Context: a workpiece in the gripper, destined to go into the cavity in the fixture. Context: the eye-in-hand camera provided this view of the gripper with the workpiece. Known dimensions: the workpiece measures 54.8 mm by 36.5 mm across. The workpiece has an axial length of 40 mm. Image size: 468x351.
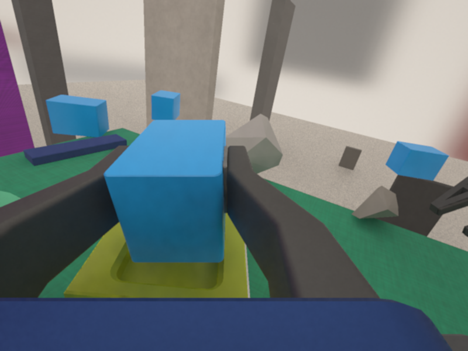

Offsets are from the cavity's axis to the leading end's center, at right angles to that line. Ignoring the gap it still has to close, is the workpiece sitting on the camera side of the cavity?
No

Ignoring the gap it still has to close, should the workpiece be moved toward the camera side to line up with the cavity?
Yes
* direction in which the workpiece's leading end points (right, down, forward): [0.00, 0.86, 0.51]
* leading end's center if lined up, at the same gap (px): (181, 219)
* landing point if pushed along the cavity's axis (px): (187, 226)

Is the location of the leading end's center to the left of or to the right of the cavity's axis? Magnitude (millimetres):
right, 3.3 mm

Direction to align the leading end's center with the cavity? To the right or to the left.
left

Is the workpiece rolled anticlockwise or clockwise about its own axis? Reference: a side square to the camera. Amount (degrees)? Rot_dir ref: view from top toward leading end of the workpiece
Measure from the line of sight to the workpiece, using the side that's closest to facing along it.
clockwise, 14 degrees

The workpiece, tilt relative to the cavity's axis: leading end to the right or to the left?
right
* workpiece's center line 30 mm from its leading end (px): (181, 162)

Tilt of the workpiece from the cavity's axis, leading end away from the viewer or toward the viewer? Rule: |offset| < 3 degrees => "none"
none

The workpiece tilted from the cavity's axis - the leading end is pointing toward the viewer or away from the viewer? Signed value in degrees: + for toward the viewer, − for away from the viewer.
-1
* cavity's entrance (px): (180, 229)
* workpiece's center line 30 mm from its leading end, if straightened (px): (192, 161)
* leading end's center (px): (188, 216)
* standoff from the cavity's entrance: 6.6 mm
